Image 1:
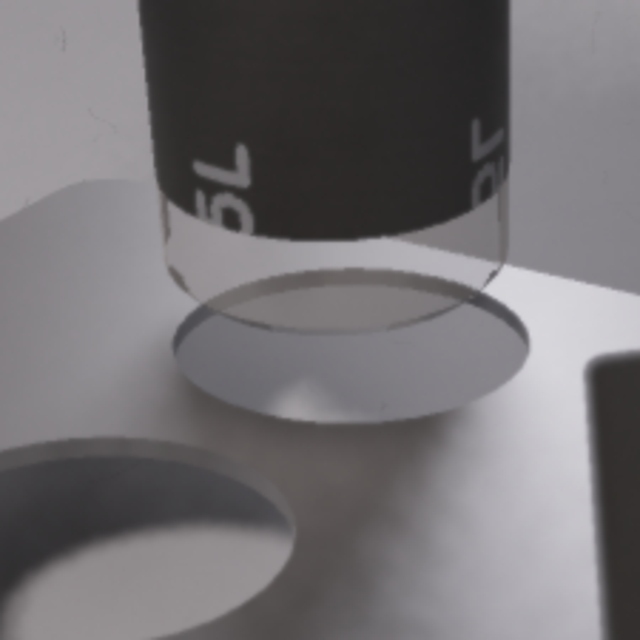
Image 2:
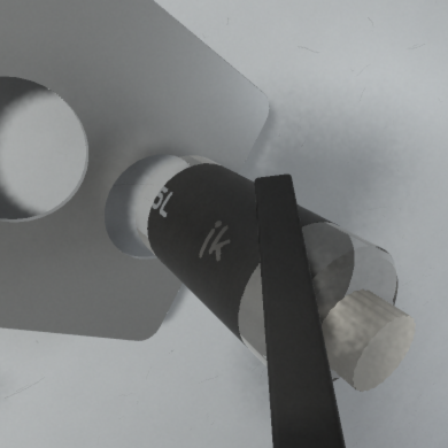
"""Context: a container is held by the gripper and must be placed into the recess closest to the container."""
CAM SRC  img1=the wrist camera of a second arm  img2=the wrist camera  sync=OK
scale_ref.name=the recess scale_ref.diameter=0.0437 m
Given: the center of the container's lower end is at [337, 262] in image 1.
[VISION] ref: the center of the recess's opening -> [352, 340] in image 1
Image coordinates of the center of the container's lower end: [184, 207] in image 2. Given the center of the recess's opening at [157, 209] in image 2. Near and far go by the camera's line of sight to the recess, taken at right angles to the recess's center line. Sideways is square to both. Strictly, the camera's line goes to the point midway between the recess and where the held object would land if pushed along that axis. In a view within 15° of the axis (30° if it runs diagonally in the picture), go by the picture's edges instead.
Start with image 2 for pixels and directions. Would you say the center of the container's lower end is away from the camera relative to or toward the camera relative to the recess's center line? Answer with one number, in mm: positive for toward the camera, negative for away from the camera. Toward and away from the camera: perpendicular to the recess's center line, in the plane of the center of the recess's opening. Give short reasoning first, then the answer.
Image 2: leading end at [184, 207], recess at [157, 209]
Image 1: leading end at [337, 262], recess at [352, 340]
Let g be the gap along the axis, d the offset away from image 2's camera, and s the offset downward in image 2
s ≈ -6.5 mm
In image 2 it looks 7.6 mm out along the axis: 0.58 g + 0.81 d + 0.03 s = 7.6
In image 1 it looks 9.5 mm out along the axis: 0.91 g + 0.31 d - 0.29 s = 9.5
Solving: g = 6.7 mm, d = 4.8 mm
Answer: -4.8
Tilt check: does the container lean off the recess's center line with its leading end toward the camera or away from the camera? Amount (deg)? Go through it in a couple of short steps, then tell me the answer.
If it were straight, the container would be seen about 38° from end-on
It's seen about 35° from end-on
Its rear end leans 38 - 35 = 3° toward the camera, so its leading end points away from the camera
Answer: 3° away
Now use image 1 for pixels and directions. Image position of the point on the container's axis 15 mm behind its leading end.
[332, 146]
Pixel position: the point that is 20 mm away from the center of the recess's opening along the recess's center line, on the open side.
[348, 182]
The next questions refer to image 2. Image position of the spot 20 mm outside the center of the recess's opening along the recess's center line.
[184, 229]
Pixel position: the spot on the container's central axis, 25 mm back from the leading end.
[218, 232]
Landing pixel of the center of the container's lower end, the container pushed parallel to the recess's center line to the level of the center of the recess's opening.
[175, 201]
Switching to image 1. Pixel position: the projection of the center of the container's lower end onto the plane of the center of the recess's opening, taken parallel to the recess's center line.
[338, 313]
